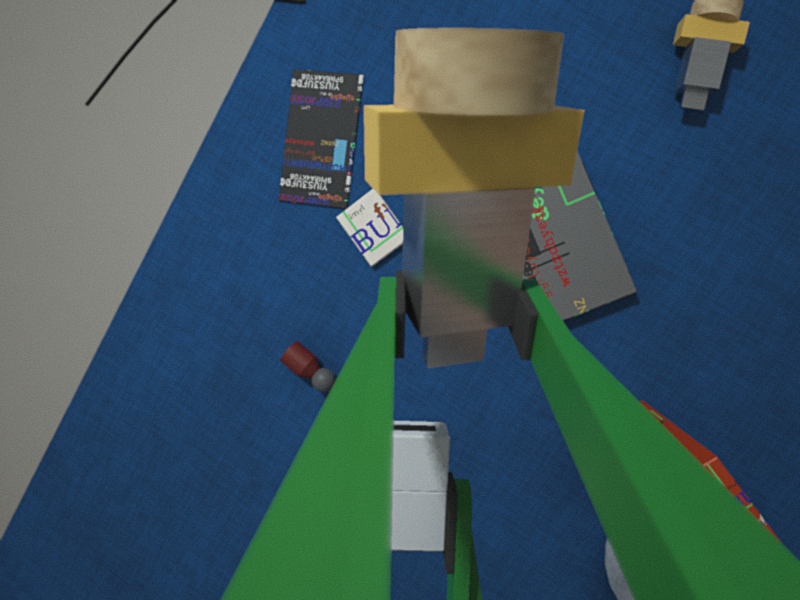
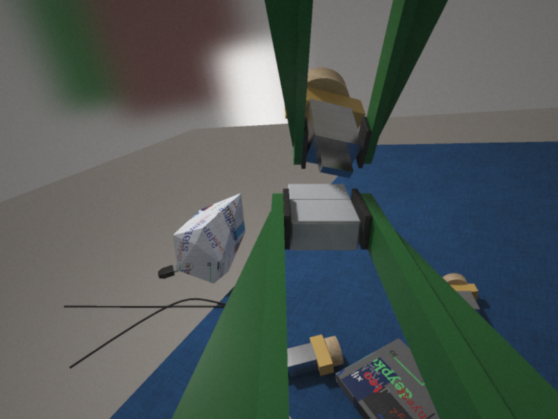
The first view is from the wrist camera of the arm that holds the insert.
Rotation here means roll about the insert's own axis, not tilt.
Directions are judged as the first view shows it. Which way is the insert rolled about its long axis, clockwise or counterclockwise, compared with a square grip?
Counterclockwise
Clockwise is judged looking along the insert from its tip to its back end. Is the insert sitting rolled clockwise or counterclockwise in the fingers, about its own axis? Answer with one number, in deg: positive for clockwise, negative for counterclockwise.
15
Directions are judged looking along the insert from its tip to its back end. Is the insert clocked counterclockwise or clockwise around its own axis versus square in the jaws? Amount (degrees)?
Clockwise, 15 degrees
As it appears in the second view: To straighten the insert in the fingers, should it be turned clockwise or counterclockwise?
Counterclockwise
